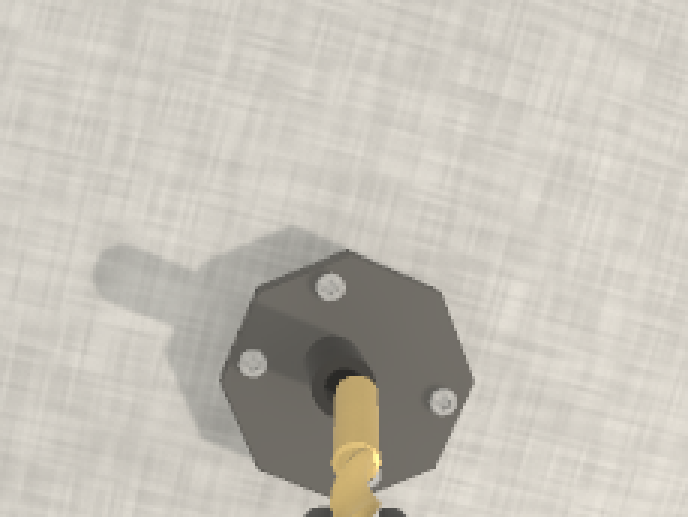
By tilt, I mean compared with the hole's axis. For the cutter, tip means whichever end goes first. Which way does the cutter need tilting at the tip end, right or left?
Left

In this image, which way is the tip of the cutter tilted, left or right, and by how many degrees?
Right, 6 degrees

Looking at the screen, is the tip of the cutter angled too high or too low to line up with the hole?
Too high

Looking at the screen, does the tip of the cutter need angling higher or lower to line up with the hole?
Lower

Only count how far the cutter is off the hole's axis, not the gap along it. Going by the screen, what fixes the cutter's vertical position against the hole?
Bring it lower

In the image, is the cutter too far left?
Yes
